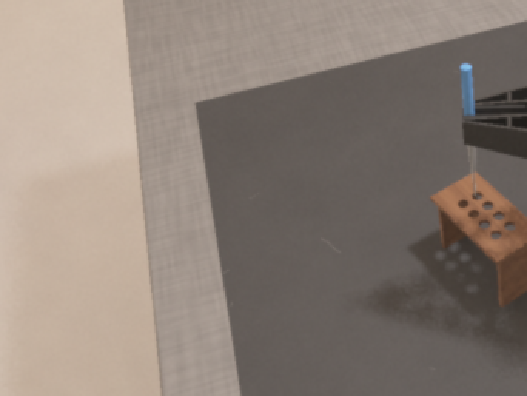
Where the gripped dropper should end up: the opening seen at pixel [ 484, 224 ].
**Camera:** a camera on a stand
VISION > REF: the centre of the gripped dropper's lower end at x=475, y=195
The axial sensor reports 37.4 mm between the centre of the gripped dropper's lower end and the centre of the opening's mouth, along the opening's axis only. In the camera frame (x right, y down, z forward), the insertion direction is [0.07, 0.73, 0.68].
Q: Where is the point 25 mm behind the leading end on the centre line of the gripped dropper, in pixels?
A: x=472, y=165
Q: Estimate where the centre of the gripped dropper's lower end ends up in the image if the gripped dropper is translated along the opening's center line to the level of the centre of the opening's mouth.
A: x=478, y=237
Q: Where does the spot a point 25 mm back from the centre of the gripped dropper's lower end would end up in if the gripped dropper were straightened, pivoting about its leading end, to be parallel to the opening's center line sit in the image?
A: x=472, y=165
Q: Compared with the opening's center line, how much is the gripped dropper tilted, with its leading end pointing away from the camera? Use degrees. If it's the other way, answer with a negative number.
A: 0
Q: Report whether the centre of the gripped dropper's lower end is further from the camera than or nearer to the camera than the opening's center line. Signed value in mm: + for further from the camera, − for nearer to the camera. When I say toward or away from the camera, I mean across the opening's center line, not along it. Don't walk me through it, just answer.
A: -11
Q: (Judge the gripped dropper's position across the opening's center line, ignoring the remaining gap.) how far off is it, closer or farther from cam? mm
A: closer, 11 mm
